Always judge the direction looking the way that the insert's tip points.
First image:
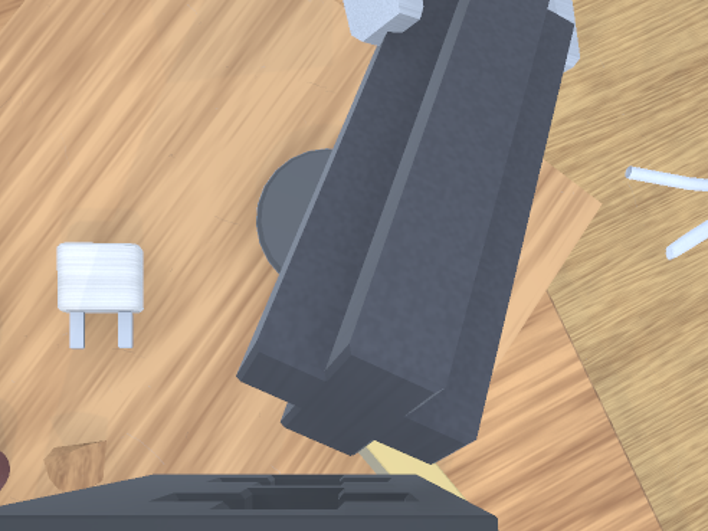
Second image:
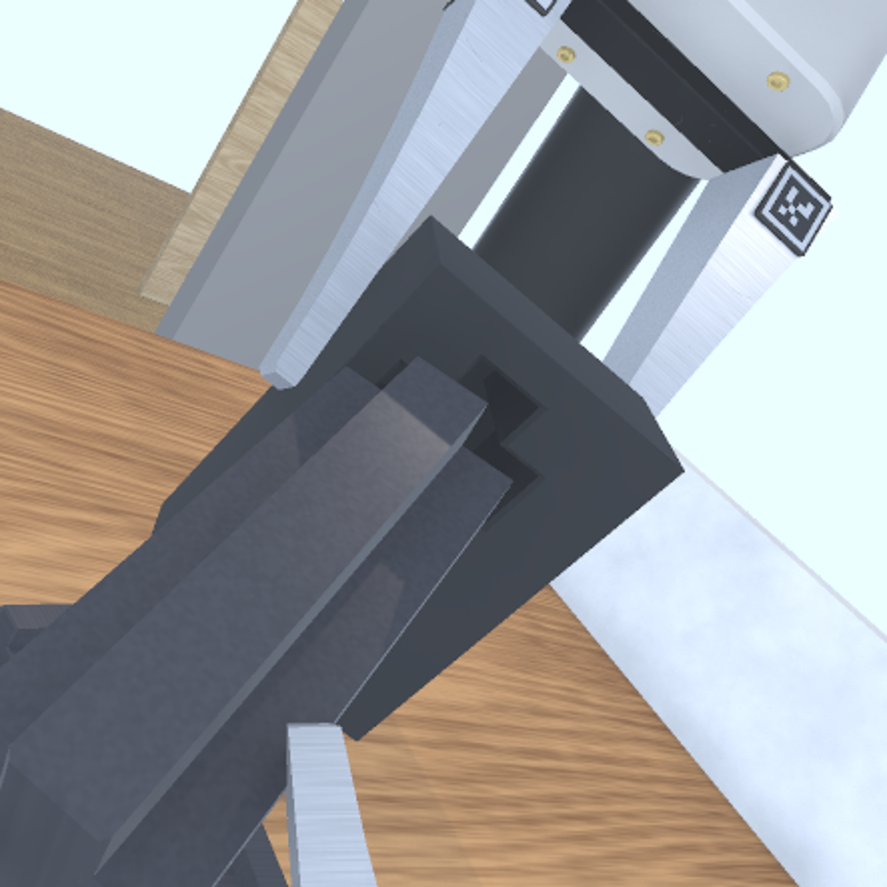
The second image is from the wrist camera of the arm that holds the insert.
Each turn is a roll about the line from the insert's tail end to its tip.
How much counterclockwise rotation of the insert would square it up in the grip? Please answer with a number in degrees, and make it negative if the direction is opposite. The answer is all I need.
20

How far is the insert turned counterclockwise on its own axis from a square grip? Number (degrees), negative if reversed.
-20
